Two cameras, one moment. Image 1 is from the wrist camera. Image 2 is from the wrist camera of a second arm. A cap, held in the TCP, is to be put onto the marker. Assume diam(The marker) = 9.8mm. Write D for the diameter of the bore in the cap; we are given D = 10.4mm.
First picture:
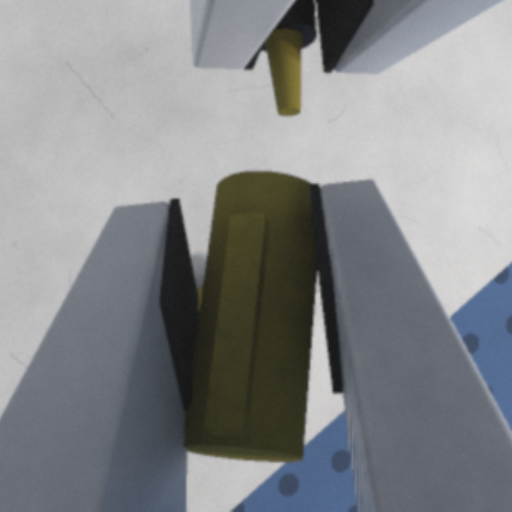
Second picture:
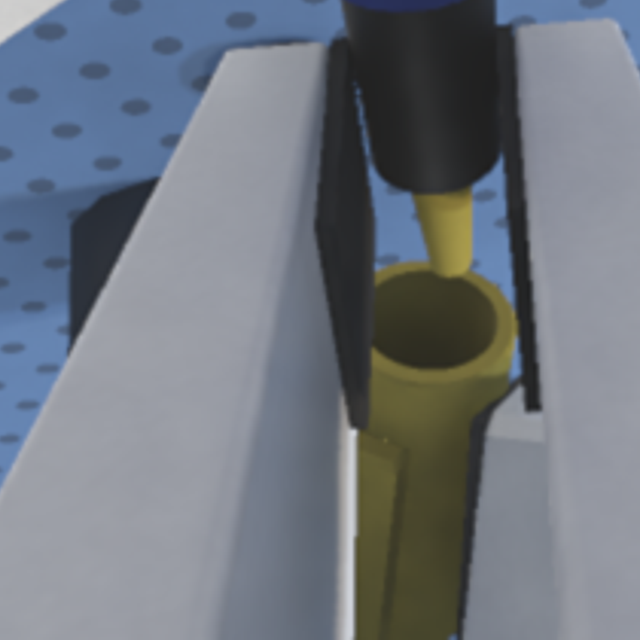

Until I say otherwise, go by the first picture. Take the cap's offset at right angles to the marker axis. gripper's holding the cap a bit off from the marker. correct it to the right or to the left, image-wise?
to the right
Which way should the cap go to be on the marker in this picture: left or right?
right
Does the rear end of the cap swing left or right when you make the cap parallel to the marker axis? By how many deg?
right, 9°
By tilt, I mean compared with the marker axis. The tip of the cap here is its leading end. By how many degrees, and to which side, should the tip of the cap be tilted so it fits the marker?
9° to the left
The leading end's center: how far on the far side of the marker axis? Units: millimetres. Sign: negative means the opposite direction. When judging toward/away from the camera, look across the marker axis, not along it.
3
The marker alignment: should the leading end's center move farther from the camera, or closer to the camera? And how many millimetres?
closer, 3 mm
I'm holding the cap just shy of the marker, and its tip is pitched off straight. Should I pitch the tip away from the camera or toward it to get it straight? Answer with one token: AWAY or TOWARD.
TOWARD
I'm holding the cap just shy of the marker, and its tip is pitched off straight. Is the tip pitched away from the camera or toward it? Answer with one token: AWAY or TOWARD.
AWAY
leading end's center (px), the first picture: (269, 191)
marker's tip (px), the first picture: (289, 112)
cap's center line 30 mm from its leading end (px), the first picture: (242, 448)
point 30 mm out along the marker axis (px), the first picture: (309, 359)
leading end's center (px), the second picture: (429, 318)
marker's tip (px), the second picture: (450, 261)
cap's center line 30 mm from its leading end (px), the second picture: (398, 580)
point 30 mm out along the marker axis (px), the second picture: (483, 528)
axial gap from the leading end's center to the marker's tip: 9 mm
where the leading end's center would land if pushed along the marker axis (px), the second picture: (417, 229)
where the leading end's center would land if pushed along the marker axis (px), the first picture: (265, 122)
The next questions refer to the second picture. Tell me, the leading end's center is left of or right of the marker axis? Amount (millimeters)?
left, 2 mm
